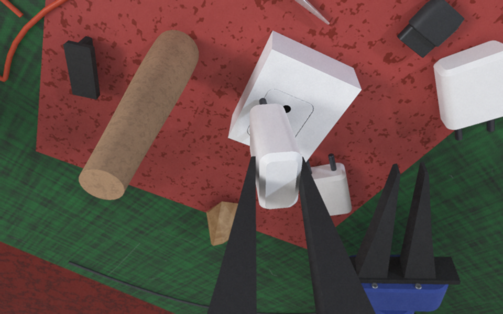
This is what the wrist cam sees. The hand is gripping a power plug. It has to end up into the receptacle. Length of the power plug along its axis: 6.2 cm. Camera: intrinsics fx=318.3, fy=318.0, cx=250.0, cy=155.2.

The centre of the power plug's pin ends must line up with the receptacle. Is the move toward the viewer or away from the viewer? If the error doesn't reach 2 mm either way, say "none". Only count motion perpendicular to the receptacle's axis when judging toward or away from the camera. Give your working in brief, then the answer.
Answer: Tip at [262, 114], receptacle at [279, 120]
Gap along the axis ≈ 2.6 mm
Pushed straight in, it lands at [262, 112]
Its miss has a component of 8.0 px toward the viewer
Scale that way ≈ 1.34 px/mm
Offset = 8.0 / 1.34 = 6.0 mm
=> away

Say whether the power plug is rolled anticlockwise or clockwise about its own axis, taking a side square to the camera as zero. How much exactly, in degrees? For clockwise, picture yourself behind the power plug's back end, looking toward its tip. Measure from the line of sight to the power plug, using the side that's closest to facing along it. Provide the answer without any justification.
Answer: clockwise, 13°

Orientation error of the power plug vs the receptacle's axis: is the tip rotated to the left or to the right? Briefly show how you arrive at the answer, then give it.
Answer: Tip at [262, 114]
50 mm back along its center line: [276, 168]
If it were straight, that would be at [258, 172]
The difference has a component of 17.7 px to the right
At about 2.05 px/mm, that's 17.7 / 2.05 = 8.6 mm
Its back end leans asin(8.6 / 50) = 10° that way, so its tip points to the left
=> left

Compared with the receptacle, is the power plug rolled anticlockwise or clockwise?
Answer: anticlockwise

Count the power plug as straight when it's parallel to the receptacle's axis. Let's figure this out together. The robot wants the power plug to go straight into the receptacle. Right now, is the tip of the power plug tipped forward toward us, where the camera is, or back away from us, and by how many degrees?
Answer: Back away from us, 3 degrees.

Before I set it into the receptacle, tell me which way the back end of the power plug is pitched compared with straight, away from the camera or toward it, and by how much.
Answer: Toward the camera by 3°
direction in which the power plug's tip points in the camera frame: [-0.11, -0.62, 0.77]
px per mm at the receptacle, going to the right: 1.6
